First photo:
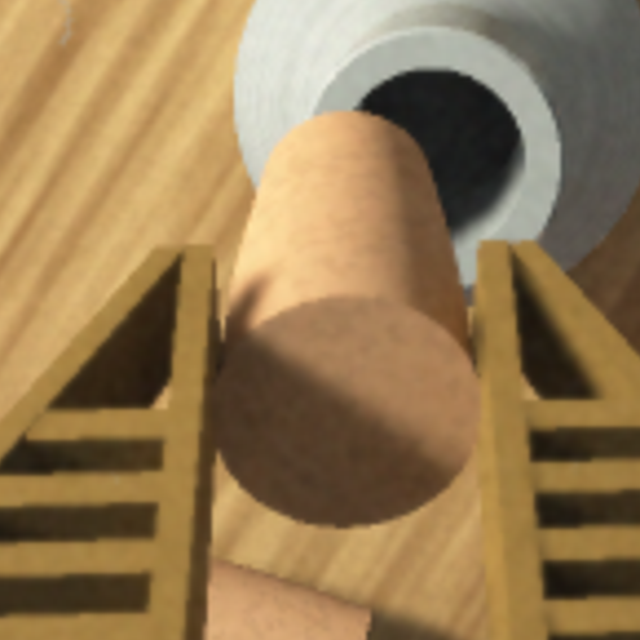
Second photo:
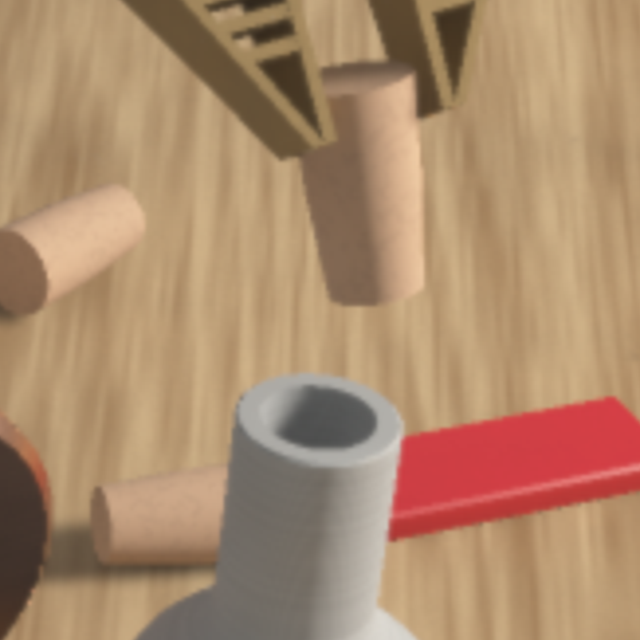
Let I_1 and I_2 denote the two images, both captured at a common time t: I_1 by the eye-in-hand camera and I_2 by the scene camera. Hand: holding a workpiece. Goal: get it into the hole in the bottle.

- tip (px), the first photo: [346, 188]
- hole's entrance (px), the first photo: [431, 162]
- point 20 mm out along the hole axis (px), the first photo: [421, 211]
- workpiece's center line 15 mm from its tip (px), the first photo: [347, 313]
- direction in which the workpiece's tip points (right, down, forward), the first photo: [-0.08, -0.34, 0.94]
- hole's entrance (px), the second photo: [319, 417]
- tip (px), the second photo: [375, 290]
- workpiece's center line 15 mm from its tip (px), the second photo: [360, 162]
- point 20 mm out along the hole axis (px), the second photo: [338, 268]
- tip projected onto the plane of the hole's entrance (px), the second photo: [358, 412]
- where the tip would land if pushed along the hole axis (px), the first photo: [364, 150]
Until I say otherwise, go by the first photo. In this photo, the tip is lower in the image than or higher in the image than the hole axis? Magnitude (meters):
0.0008 m higher
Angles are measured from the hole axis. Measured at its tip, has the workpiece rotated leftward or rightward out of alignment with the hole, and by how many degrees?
Leftward, 4°
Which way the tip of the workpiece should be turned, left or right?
It should be turned to the right.
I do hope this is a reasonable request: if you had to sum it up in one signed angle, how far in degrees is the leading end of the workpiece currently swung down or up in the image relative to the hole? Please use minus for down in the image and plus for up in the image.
+18°
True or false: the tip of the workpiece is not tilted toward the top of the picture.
False
